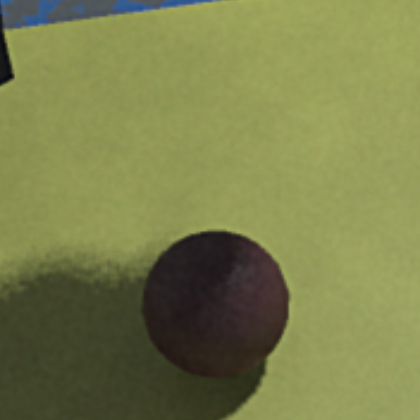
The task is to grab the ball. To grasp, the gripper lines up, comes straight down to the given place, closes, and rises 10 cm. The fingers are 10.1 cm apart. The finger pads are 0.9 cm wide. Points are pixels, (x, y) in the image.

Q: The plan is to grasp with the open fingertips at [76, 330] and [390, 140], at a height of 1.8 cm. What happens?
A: A finger catches its edge, and pushes it aside.
